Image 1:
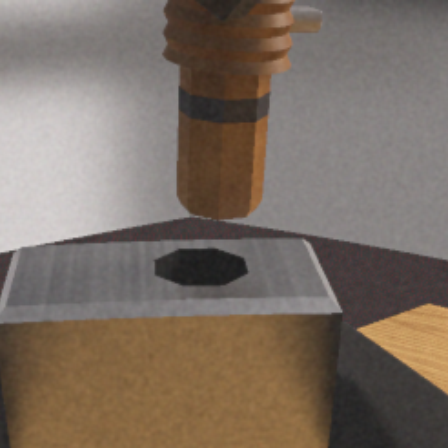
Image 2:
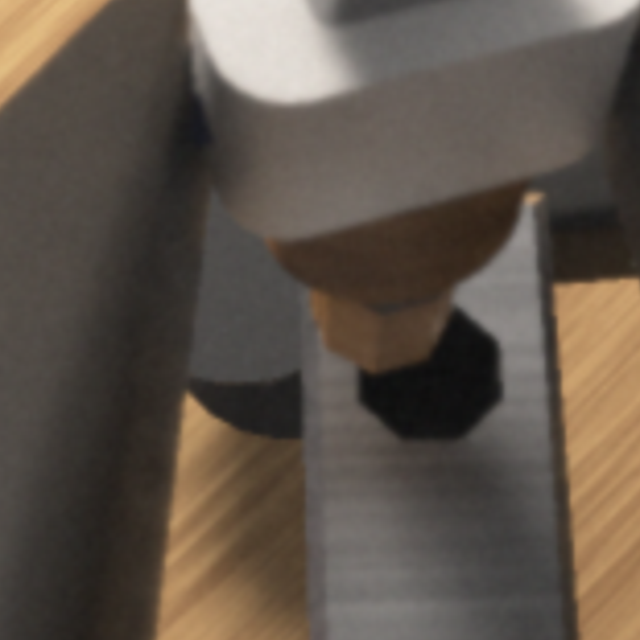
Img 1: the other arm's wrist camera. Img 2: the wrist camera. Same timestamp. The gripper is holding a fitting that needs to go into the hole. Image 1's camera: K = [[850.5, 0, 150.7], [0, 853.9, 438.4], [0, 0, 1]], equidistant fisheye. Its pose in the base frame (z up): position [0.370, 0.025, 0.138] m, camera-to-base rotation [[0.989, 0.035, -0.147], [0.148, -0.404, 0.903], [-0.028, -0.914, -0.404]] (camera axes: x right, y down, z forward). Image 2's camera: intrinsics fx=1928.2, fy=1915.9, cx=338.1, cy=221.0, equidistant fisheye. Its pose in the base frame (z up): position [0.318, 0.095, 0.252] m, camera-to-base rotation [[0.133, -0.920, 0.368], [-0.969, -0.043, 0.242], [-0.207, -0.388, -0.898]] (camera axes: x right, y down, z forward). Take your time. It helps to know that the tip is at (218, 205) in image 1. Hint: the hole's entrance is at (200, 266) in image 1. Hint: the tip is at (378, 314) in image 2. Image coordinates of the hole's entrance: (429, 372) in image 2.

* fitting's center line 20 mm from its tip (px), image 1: (226, 41)
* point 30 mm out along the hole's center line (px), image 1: (200, 11)
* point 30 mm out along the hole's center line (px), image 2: (450, 209)
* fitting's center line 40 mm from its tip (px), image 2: (415, 24)
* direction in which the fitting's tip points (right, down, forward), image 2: [-0.03, 0.44, 0.90]
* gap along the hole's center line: 6.2 mm
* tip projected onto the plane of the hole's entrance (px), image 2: (377, 343)
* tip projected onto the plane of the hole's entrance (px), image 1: (218, 253)
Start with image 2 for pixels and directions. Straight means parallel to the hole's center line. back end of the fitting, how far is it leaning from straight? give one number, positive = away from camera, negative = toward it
+2°
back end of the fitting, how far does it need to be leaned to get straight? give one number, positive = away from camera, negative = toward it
-2°
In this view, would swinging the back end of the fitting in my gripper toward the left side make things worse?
No
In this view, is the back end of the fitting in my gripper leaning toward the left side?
No
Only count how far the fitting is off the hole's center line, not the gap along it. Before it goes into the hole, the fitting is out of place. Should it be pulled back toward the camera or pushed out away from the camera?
Pulled back
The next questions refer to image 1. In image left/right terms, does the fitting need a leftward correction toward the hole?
Yes
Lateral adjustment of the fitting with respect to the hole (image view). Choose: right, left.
Left
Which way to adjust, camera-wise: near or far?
Near.
